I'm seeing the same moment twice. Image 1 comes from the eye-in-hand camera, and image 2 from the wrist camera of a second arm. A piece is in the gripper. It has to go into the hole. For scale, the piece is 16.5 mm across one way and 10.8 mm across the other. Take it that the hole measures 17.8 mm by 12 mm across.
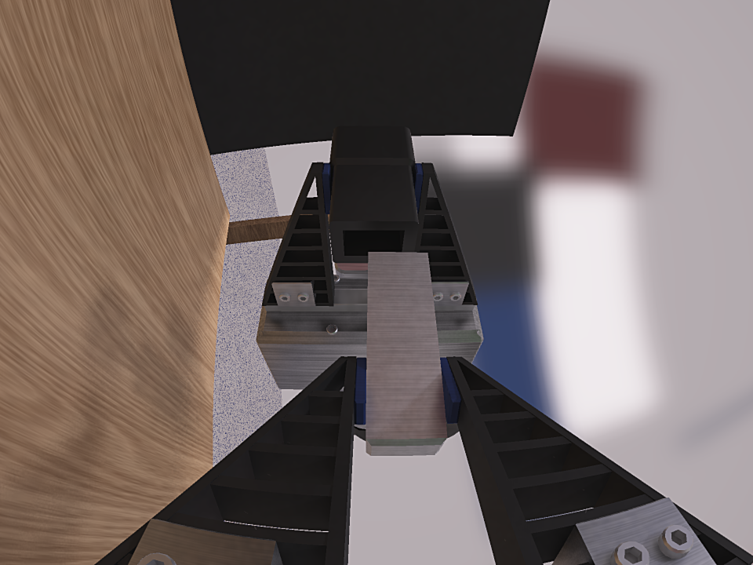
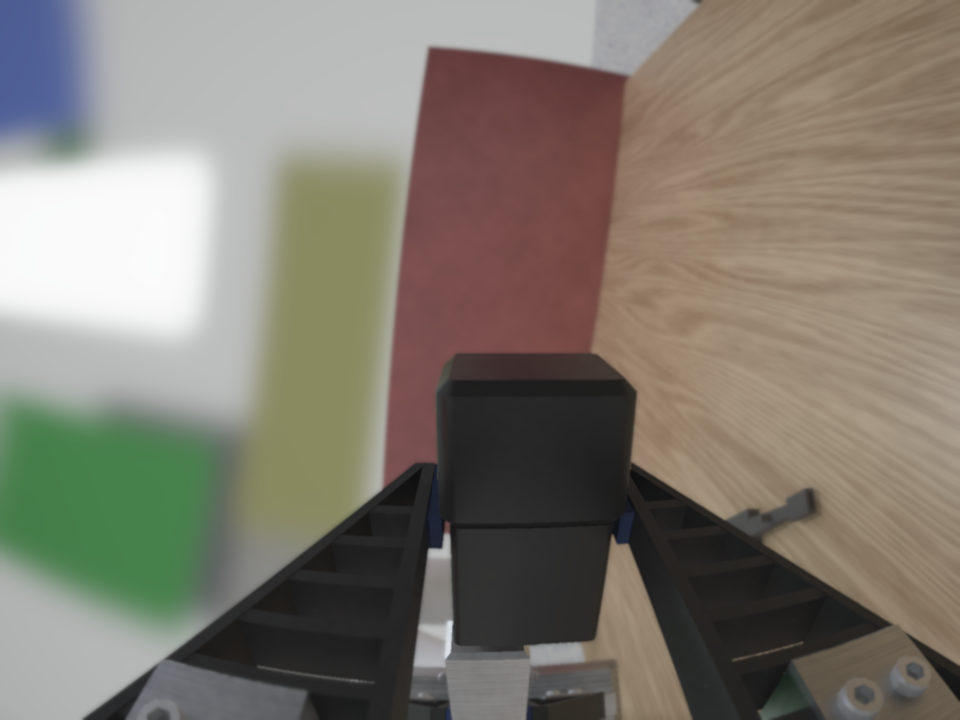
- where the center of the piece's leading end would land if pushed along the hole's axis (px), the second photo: [487, 610]
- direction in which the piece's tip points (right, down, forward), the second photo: [-0.02, -0.95, -0.31]
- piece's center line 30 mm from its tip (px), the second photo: [488, 710]
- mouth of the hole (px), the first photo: [373, 243]

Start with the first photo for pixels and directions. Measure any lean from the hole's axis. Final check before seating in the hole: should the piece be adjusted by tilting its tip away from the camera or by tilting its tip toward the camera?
It should be adjusted by tilting its tip 6° toward the camera.

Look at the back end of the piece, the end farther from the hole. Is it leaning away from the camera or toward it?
Toward it
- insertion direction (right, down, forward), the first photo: [-0.02, -0.83, 0.55]

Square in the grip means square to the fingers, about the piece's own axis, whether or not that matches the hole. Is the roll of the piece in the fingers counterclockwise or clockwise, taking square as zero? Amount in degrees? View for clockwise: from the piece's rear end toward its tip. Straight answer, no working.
0 degrees
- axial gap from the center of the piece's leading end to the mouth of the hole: 7 mm
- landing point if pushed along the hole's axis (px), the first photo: [395, 243]
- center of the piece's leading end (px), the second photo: [487, 636]
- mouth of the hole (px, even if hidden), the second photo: [522, 610]
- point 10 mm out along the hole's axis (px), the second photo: [520, 645]
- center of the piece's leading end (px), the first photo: [396, 262]

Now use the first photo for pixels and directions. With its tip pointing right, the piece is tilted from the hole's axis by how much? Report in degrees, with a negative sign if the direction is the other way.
1

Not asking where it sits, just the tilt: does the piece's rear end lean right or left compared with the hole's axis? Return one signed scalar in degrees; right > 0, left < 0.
-1
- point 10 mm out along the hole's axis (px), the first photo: [373, 270]

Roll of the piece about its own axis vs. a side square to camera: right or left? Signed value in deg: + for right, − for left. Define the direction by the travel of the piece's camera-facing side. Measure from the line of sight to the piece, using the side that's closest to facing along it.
6

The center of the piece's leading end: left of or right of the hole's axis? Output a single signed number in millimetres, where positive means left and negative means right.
-7

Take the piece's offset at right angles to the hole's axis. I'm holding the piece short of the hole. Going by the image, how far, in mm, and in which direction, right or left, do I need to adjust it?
7 mm, left
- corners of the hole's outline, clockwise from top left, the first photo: [342, 230], [404, 230], [401, 255], [344, 255]
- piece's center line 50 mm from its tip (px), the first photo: [404, 433]

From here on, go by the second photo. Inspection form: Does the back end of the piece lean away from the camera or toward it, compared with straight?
The back end leans 6° away from the camera.

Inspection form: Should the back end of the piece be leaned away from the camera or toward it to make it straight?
The back end should be leaned 6° toward the camera.

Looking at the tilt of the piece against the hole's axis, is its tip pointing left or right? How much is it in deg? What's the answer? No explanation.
left, 1 degree
